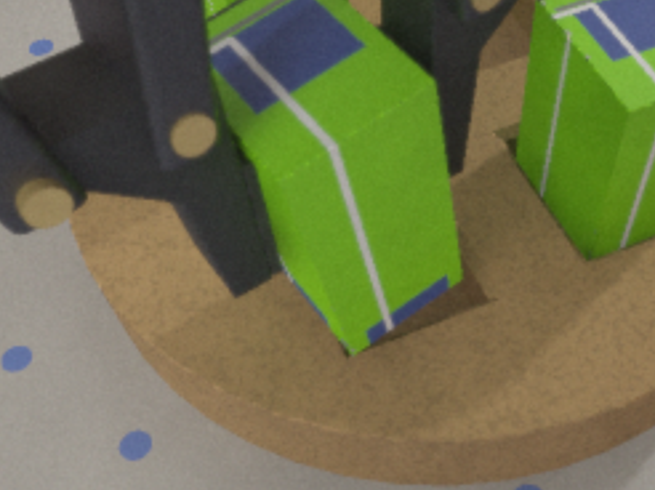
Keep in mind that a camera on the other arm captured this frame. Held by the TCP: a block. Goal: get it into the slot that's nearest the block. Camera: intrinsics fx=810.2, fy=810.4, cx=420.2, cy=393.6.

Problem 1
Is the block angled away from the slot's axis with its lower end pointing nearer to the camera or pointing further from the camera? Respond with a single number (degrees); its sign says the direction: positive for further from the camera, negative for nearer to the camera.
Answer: 3

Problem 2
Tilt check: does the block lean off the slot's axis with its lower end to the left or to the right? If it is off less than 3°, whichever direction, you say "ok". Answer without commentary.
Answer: right

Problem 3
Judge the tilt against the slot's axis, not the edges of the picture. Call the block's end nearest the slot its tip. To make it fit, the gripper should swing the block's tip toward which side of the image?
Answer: Left

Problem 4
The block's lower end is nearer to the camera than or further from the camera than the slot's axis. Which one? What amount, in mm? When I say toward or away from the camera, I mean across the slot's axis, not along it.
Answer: nearer, 8 mm

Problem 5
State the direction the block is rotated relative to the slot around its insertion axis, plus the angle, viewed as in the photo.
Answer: counterclockwise, 12°

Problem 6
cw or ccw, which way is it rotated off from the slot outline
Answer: ccw

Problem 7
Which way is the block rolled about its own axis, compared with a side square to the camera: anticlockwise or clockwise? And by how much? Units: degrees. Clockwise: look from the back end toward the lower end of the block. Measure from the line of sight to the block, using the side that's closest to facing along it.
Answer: anticlockwise, 19°
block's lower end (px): [357, 260]
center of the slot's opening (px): [383, 250]
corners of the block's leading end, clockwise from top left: [259, 242], [362, 174], [462, 279], [353, 356]
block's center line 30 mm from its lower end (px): [311, 121]
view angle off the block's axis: 36°
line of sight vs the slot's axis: 39°

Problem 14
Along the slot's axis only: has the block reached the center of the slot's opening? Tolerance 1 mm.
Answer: no
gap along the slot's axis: 8 mm
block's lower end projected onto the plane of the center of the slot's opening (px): [361, 290]
